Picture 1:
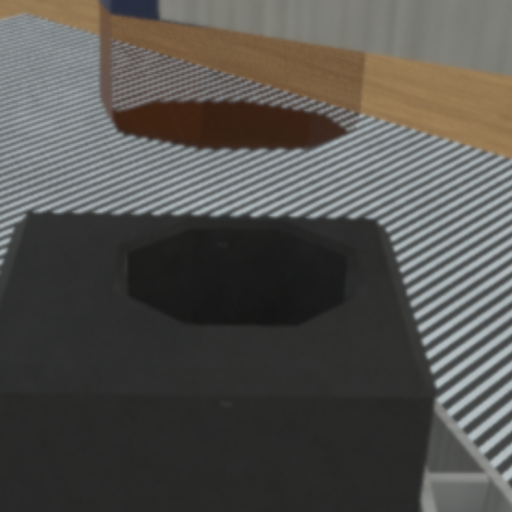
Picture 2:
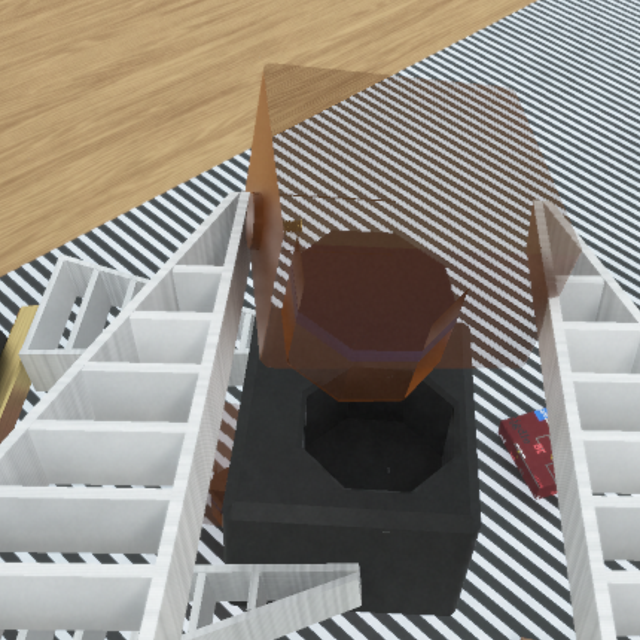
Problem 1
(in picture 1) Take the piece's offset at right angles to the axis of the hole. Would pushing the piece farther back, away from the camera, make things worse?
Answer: No

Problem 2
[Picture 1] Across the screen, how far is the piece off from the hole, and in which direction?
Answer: 1.8 mm to the left

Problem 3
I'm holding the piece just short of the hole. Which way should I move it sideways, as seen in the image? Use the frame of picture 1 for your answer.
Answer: Right.

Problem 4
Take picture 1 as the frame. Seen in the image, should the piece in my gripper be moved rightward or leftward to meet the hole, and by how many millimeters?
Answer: Rightward, 1.8 mm

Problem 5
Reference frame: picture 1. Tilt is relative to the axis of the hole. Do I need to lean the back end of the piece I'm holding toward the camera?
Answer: Yes.
